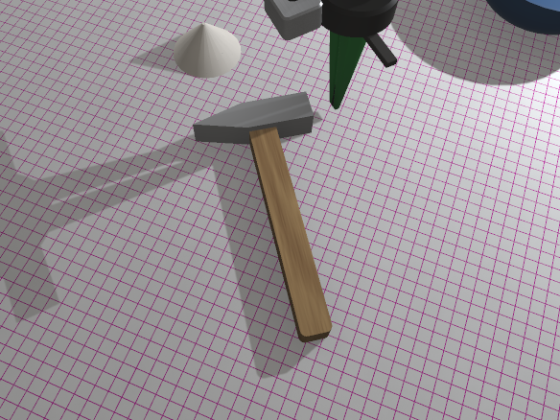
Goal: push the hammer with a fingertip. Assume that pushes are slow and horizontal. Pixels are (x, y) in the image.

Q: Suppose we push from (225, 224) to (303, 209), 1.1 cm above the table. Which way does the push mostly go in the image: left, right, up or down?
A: right

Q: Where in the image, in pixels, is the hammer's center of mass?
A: (265, 130)

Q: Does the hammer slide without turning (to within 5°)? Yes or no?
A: No
